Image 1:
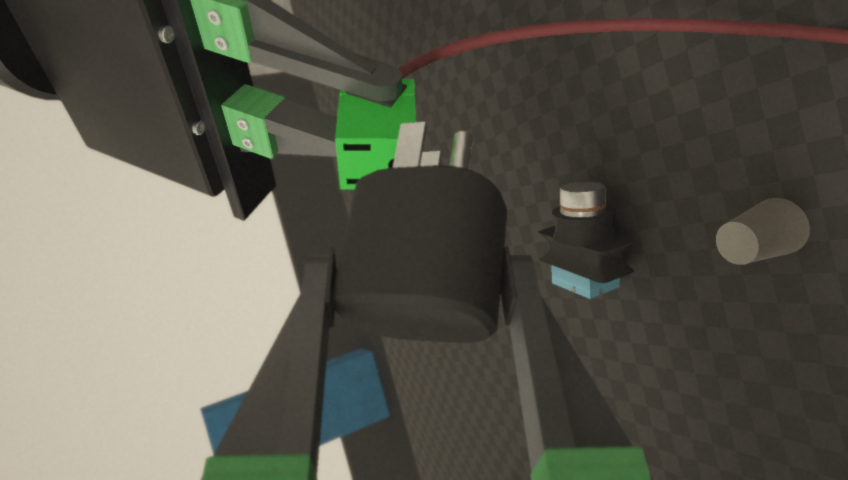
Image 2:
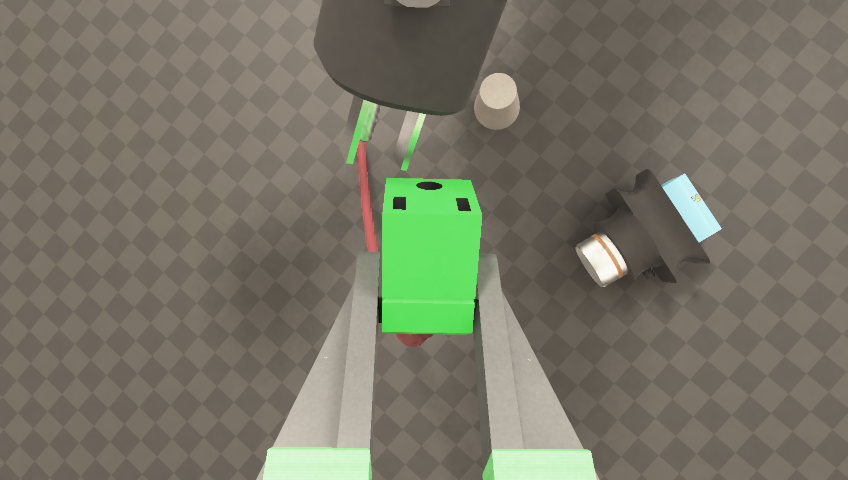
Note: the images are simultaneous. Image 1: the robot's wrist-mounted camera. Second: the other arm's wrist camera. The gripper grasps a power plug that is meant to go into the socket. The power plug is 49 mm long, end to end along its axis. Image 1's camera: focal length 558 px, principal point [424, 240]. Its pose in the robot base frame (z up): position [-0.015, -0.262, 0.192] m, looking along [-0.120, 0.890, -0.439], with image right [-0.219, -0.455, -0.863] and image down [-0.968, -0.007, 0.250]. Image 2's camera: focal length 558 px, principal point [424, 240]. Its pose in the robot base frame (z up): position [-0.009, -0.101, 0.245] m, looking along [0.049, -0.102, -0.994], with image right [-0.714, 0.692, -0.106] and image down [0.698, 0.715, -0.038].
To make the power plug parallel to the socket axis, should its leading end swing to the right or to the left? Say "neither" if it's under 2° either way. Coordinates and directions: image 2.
right
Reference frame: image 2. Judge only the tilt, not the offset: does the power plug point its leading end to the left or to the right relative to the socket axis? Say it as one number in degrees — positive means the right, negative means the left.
-16
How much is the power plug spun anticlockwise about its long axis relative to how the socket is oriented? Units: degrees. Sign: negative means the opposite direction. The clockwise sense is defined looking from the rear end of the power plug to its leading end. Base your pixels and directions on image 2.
20
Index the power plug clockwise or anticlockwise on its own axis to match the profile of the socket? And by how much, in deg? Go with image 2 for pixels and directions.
clockwise, 20°
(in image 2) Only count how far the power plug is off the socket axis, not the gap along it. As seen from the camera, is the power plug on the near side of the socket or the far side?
far
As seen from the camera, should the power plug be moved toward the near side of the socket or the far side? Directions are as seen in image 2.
near
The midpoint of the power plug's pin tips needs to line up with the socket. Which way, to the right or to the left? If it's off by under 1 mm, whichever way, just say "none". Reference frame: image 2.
right
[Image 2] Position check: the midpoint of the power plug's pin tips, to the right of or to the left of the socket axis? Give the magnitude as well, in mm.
left, 13.9 mm
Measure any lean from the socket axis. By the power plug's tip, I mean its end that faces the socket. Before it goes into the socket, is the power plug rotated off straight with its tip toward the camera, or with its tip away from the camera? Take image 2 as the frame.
It's rotated with its tip away from the camera.
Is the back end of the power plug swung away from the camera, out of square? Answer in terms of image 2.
No
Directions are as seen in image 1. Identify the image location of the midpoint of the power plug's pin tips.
[441, 136]
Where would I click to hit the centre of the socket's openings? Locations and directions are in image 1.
[376, 165]
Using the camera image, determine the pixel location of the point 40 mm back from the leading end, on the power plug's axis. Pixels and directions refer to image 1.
[419, 285]
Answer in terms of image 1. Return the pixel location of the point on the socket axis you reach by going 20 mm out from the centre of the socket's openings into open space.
[375, 219]
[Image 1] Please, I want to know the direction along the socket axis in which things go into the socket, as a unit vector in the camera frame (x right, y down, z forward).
[-0.04, -0.77, 0.63]
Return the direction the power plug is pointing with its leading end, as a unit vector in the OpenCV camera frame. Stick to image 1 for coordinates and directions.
[0.14, -0.91, 0.40]
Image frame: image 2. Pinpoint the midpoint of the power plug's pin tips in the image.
[367, 150]
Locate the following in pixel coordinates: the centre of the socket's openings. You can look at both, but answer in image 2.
[430, 194]
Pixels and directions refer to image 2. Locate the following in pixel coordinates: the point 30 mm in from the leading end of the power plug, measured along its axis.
[405, 19]
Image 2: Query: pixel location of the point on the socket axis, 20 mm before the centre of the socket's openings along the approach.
[434, 96]
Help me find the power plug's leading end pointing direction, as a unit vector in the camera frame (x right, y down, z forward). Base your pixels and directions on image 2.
[-0.31, 0.79, 0.52]
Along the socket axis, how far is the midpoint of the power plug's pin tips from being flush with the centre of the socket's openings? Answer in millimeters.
4.6 mm
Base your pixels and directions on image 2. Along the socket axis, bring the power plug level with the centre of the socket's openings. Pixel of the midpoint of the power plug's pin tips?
[367, 169]
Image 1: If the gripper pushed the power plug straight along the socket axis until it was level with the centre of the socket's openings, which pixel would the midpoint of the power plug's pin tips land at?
[440, 125]
